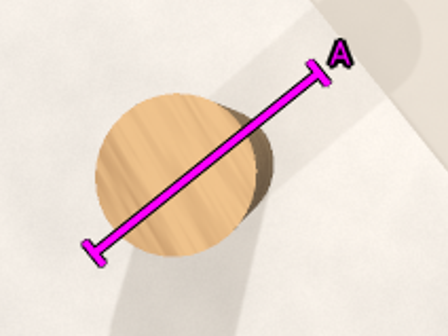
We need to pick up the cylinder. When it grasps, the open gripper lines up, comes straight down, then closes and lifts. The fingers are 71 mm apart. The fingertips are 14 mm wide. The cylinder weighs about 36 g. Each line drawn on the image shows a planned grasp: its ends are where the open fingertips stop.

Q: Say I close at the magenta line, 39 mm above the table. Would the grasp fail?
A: No
